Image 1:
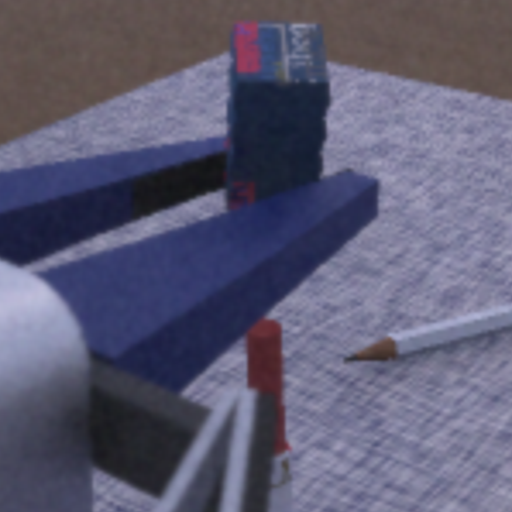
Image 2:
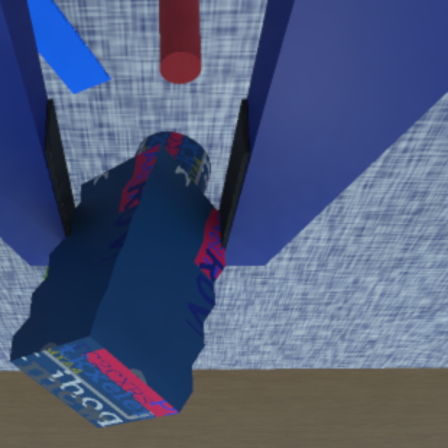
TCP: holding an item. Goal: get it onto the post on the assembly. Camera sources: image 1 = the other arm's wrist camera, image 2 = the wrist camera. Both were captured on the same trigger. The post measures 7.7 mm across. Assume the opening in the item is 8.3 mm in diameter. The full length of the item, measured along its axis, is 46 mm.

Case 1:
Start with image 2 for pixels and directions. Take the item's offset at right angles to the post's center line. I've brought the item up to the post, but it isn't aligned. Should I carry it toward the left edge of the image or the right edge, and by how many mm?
The right edge, 2 mm

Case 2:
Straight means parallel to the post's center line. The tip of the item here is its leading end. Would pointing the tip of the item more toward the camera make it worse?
No

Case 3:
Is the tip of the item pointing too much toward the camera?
No

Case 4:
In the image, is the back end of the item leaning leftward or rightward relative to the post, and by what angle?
Leftward, 14.0°
